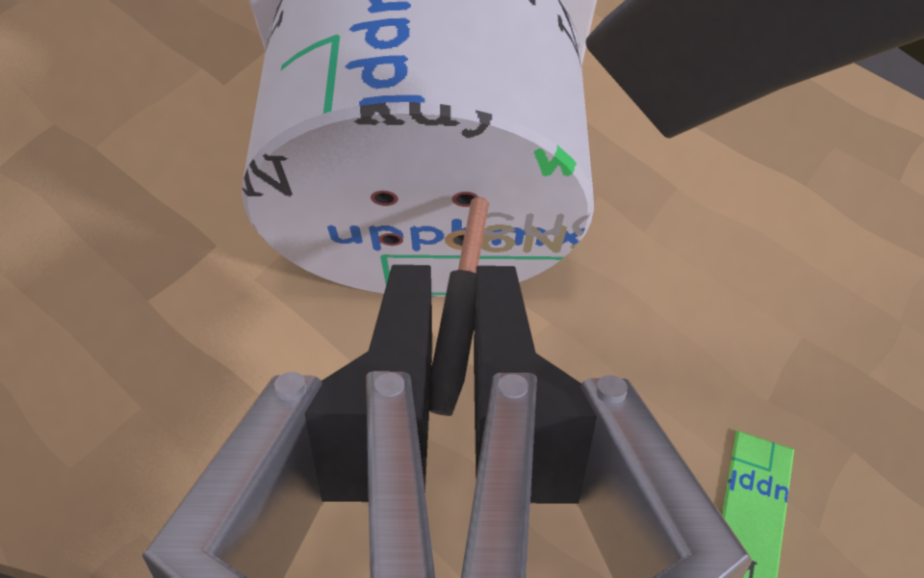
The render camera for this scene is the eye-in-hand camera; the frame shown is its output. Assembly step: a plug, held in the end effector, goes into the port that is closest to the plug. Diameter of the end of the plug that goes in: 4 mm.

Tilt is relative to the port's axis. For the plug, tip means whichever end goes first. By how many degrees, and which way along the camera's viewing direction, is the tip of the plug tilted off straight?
6° toward the camera

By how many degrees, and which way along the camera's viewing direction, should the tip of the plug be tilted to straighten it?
6° away from the camera

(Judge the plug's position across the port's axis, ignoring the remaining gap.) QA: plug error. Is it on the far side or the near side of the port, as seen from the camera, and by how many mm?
Near side, 4 mm

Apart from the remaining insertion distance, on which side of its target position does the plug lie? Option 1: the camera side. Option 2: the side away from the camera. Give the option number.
1

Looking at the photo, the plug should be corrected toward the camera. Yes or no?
No

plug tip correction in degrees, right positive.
-10

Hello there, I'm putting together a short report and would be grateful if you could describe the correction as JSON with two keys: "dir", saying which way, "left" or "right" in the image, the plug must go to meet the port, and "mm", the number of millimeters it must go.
{"dir": "left", "mm": 3}

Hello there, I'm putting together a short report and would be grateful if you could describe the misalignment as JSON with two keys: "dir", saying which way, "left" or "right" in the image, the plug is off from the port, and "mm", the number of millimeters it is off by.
{"dir": "right", "mm": 3}

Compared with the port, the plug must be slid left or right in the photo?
Left
